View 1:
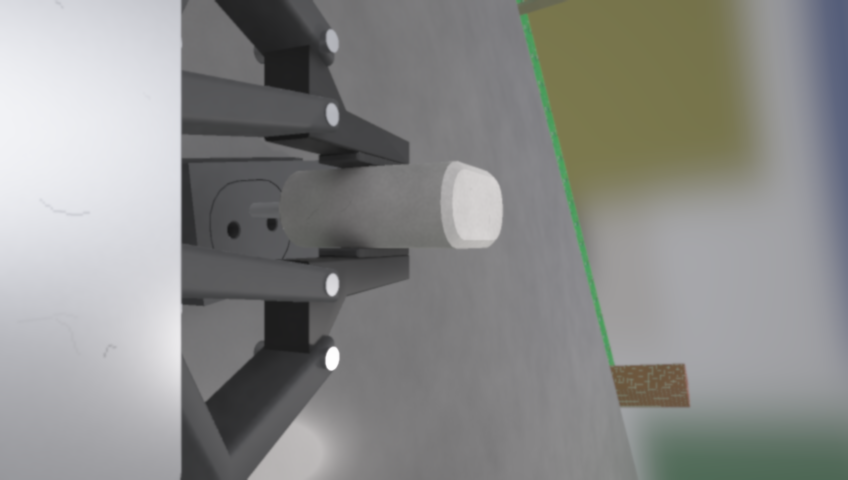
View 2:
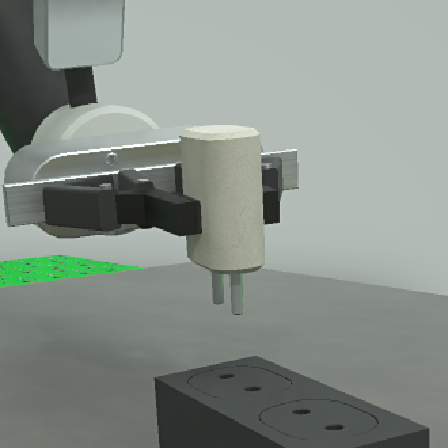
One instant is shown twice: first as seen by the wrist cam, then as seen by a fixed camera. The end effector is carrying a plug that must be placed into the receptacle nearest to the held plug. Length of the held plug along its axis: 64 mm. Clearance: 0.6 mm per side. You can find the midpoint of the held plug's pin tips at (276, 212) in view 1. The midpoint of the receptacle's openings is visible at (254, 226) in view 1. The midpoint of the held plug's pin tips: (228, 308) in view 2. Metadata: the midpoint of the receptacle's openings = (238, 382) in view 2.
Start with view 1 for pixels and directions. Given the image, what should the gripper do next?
Roll the plug 8.1 degrees counterclockwise, as seen from its rear end. Shift the plug 4 mm down in the image and 16 mm farther from the camera. Then push it straight in.
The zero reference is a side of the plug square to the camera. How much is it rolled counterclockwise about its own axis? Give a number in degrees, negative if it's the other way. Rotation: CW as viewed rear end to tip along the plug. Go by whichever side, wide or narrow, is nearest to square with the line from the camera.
-3.5
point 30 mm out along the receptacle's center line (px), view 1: (327, 225)
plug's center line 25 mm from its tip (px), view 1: (347, 210)
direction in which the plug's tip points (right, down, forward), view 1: [-0.91, 0.00, 0.43]
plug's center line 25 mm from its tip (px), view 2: (224, 240)
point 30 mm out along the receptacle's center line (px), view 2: (234, 300)
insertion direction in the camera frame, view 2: [0.09, 0.94, 0.32]
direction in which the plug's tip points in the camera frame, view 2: [0.10, 0.94, 0.32]
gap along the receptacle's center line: 23 mm
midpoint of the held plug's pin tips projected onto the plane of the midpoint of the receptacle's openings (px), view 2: (231, 368)
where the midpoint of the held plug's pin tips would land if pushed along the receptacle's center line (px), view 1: (217, 213)
